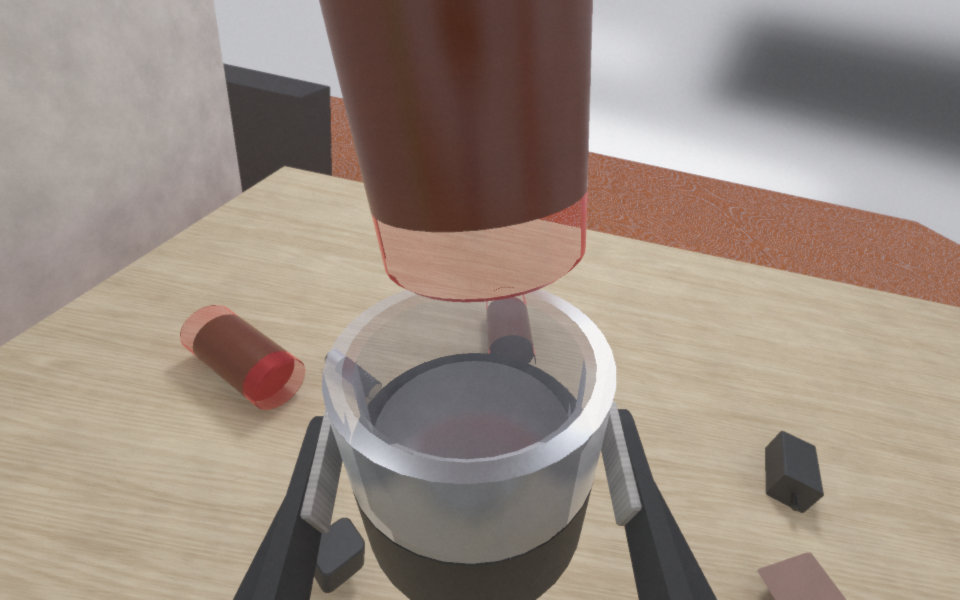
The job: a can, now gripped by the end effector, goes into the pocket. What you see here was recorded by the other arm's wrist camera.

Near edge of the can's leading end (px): (486, 301)
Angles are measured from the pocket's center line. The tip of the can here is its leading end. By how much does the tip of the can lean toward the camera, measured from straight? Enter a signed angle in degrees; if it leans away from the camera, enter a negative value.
4°
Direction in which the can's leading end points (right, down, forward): [0.10, 0.85, 0.51]
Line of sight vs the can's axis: 65°
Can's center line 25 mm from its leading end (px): (473, 155)
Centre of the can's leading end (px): (484, 254)
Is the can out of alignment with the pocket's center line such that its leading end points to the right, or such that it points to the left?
Right
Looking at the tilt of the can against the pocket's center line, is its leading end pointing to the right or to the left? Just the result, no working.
Right
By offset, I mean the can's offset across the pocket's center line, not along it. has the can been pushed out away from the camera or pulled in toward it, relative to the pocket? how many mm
pushed out away from the camera, 24.3 mm
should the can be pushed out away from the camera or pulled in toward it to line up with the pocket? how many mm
pulled in toward the camera, 24.3 mm
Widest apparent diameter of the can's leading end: 184 px
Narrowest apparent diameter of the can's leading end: 78 px
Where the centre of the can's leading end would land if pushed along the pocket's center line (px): (484, 292)
